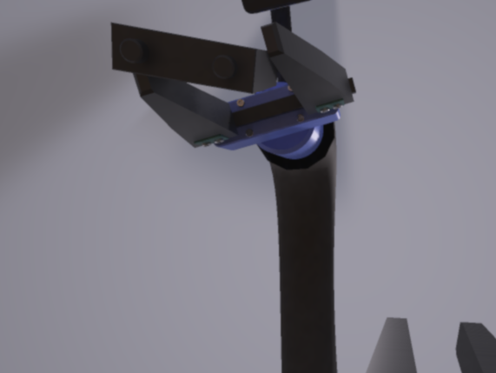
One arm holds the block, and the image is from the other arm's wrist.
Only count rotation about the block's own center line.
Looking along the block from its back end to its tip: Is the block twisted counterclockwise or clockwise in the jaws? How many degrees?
Counterclockwise, 25 deg
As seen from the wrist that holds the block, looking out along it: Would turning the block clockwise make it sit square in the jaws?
Yes
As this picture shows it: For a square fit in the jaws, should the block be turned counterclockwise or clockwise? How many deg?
Counterclockwise, 25 deg
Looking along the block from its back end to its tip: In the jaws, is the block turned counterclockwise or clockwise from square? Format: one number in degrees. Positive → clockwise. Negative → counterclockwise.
-25
